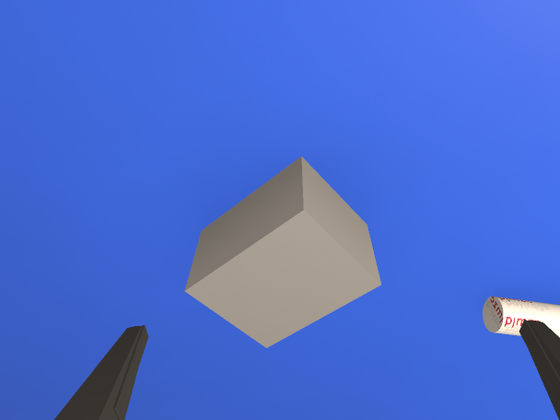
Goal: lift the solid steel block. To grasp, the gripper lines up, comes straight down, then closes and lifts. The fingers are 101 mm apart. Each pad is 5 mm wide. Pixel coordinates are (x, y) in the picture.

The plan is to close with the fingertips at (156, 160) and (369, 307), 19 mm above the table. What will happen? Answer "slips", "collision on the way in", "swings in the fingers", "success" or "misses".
success
